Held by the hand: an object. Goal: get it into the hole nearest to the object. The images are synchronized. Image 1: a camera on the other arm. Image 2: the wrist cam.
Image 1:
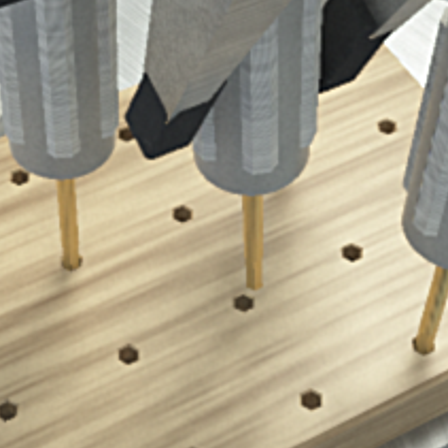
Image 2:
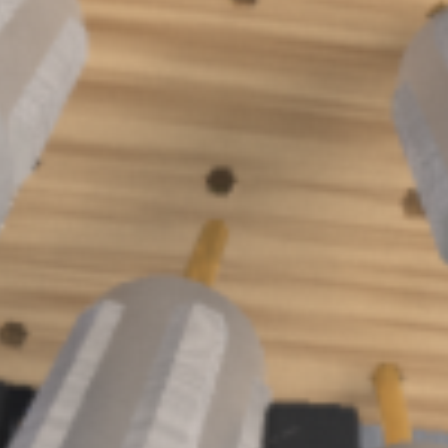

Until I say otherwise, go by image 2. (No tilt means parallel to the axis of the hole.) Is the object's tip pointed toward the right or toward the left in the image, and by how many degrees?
Toward the right, 5°

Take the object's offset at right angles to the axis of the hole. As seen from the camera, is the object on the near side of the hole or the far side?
far

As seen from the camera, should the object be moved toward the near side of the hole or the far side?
near

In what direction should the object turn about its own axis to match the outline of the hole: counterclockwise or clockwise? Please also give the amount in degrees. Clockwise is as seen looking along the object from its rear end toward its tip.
Can't tell exactly from this view: somewhere between 7° clockwise and 24° counterclockwise. I'd look again from closer, or from another side.
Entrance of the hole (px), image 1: (243, 302)
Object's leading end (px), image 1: (254, 283)
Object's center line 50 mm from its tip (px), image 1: (250, 114)
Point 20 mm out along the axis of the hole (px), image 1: (249, 240)
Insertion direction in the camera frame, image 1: [0.00, 0.63, 0.78]
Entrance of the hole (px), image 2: (220, 181)
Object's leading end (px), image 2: (215, 230)
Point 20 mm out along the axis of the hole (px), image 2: (217, 233)
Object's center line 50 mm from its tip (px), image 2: (152, 407)
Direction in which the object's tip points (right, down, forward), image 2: [0.16, -0.37, 0.91]
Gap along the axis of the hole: 10.2 mm
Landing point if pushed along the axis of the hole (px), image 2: (217, 204)
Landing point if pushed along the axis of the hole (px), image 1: (251, 314)
